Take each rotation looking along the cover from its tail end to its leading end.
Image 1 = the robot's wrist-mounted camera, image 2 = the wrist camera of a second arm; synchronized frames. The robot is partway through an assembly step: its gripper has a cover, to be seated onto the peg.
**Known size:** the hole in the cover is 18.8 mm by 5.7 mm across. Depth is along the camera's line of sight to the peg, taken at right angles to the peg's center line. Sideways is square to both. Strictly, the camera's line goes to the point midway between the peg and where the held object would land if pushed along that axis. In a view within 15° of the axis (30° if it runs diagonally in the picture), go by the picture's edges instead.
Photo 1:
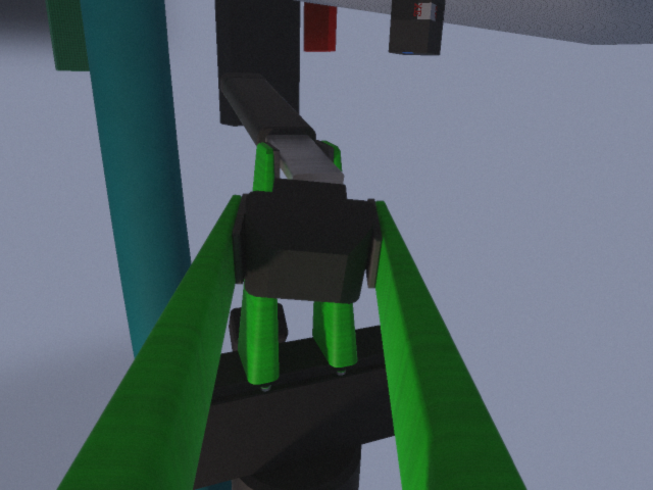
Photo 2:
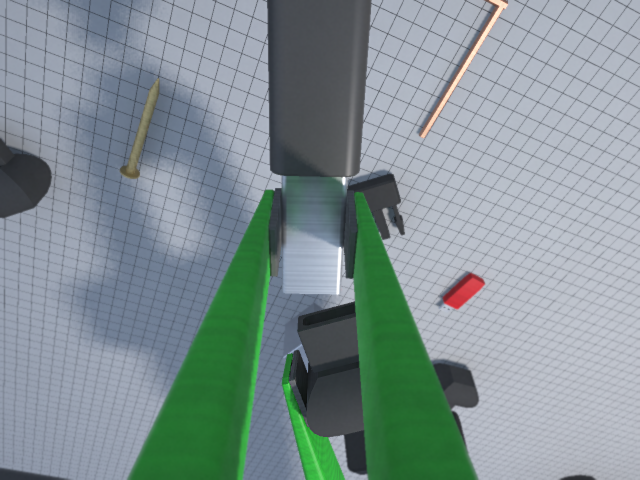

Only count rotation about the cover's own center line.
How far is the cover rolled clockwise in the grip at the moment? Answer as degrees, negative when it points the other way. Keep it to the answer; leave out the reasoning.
3

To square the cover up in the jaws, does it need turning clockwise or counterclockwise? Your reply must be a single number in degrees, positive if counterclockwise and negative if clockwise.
3
